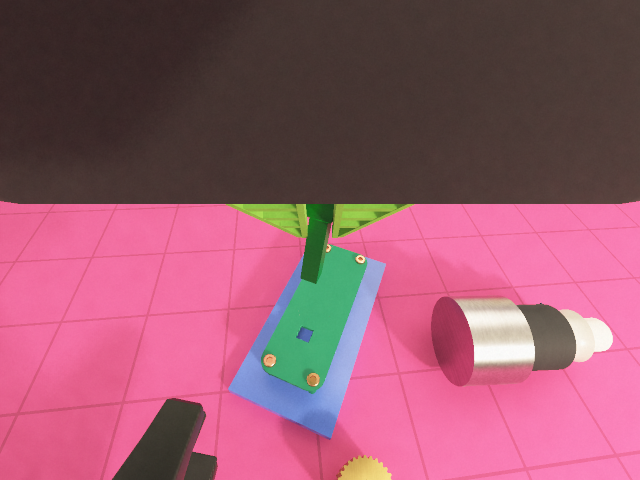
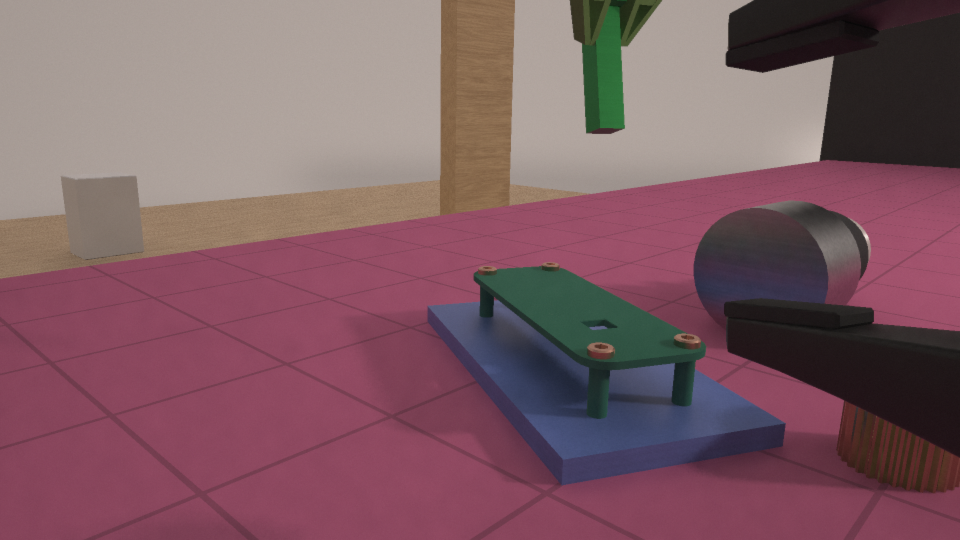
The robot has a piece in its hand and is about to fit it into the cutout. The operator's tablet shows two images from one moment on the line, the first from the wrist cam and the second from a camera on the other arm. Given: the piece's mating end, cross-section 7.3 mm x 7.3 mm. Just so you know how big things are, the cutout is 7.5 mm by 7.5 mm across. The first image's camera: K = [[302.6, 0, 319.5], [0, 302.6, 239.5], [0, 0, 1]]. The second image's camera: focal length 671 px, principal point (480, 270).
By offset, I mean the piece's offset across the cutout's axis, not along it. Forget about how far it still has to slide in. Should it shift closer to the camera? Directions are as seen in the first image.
Yes

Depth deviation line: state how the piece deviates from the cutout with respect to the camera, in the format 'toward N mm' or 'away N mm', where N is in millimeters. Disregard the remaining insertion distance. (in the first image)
away 3.6 mm

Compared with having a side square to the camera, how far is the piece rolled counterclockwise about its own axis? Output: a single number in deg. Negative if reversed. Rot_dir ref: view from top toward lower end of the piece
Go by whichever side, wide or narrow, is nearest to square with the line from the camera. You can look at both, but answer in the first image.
-13

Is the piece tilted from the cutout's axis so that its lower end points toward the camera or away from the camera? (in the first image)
Toward

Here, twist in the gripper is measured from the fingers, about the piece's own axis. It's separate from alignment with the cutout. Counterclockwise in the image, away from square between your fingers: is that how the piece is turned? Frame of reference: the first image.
No

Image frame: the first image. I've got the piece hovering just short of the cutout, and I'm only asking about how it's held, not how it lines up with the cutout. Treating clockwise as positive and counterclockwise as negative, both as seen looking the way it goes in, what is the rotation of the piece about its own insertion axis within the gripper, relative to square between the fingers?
19°

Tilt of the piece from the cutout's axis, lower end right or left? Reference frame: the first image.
Left

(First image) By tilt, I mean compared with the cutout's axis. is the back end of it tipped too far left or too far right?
right
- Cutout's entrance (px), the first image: (304, 333)
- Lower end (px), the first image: (311, 276)
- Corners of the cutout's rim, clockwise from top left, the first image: (301, 325), (313, 330), (308, 342), (295, 337)
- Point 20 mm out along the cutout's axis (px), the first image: (305, 317)
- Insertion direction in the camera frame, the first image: [-0.05, 0.66, 0.75]
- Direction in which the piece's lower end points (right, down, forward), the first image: [-0.15, 0.80, 0.58]
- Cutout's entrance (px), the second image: (598, 324)
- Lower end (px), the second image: (605, 131)
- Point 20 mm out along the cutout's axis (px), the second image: (603, 252)
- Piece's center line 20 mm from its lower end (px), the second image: (601, 54)
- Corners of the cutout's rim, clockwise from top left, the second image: (580, 321), (604, 319), (618, 327), (593, 329)
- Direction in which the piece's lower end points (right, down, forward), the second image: [0.05, 1.00, 0.01]
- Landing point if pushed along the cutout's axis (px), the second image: (593, 319)
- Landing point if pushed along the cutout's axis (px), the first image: (308, 327)
